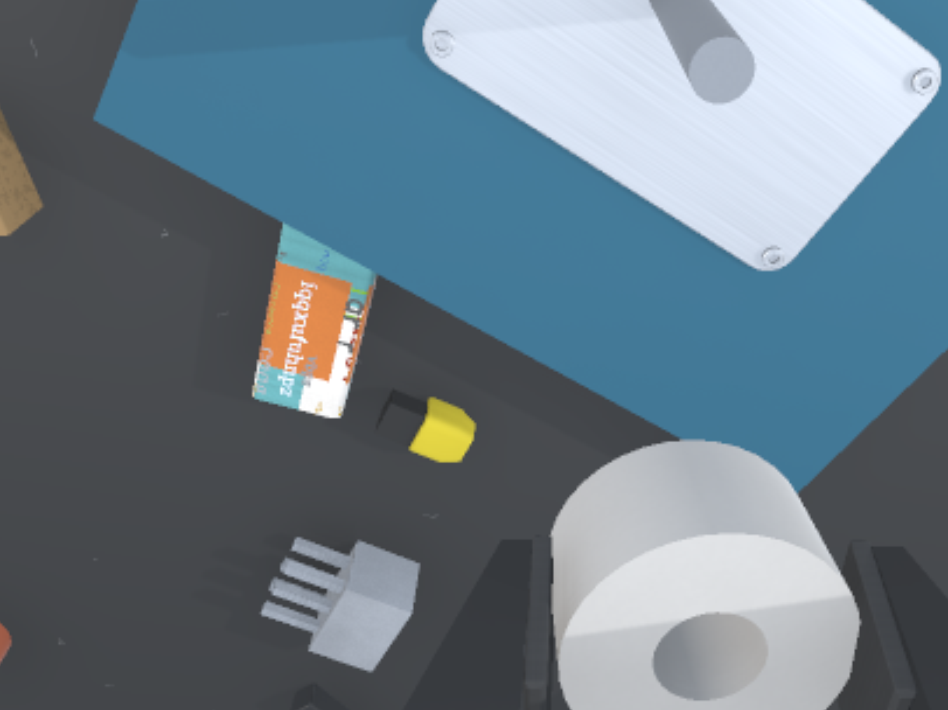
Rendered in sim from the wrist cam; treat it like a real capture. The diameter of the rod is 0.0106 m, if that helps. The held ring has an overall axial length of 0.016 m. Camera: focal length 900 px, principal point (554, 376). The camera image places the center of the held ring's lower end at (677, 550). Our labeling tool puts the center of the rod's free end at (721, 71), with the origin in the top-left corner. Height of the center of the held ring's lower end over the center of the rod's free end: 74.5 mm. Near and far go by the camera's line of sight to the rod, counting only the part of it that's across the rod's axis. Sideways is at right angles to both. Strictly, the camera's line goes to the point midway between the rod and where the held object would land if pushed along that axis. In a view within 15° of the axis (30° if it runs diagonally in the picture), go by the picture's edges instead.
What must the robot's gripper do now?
Swing the held ring's rear end 6° left and 5° farther from the camera, pivoting on its leading end. Shift the held ring 25.3 mm right and 25.9 mm closer to the camera. Then slide it straight on.

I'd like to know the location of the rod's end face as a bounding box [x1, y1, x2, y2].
[689, 36, 754, 103]

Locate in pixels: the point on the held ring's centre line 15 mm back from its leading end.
(707, 646)

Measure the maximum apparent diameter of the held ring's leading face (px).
261 px

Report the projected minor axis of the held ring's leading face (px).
205 px

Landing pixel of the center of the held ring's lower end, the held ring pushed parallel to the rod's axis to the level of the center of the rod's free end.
(625, 259)

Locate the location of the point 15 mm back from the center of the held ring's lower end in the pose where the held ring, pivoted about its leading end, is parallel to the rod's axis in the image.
(696, 659)
